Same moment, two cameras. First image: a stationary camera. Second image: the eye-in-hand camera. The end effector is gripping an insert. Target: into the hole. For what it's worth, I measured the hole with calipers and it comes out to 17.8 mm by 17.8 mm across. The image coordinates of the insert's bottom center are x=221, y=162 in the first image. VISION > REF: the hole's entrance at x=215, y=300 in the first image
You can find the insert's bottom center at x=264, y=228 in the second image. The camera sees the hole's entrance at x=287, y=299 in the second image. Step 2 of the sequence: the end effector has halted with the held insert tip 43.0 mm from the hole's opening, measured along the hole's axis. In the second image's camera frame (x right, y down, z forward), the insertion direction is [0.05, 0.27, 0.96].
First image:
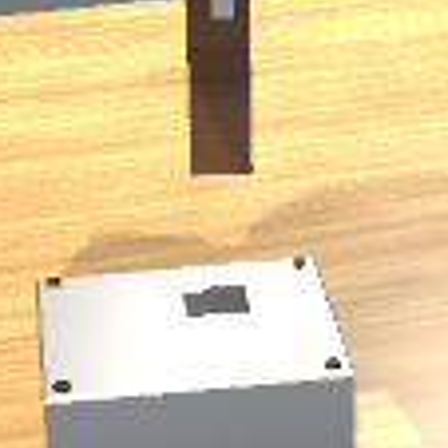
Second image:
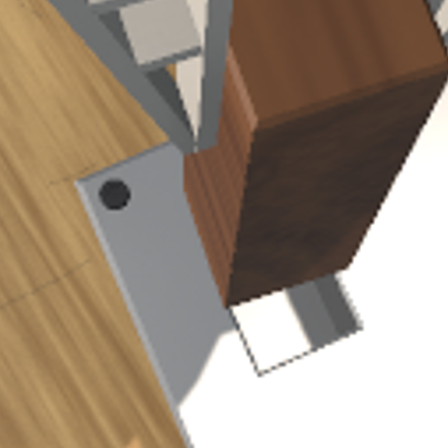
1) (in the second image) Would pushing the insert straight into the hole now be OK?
No. Swing the insert's back end 3° left, pivoting on its bottom. Twist it 5° counterclockwise, as seen from its back end. Move the insert 4.0 mm right and 2.0 mm down in the image. Then push it straight in.
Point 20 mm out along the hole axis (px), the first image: x=213, y=239
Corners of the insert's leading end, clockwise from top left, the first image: x=192, y=150, x=249, y=149, x=250, y=174, x=193, y=175
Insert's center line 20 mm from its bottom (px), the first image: x=219, y=99
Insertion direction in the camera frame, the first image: [-0.01, 0.91, 0.42]
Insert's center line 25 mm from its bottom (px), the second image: x=277, y=176
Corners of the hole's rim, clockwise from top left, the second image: x=215, y=271, x=313, y=228, x=359, y=326, x=260, y=371
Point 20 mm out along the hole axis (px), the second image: x=290, y=275
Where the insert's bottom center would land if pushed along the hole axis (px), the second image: x=262, y=287
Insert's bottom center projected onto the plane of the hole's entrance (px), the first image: x=226, y=295
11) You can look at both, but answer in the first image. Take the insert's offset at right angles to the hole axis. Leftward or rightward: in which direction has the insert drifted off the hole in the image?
Rightward
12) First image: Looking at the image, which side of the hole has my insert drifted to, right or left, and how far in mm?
Right, 3.1 mm
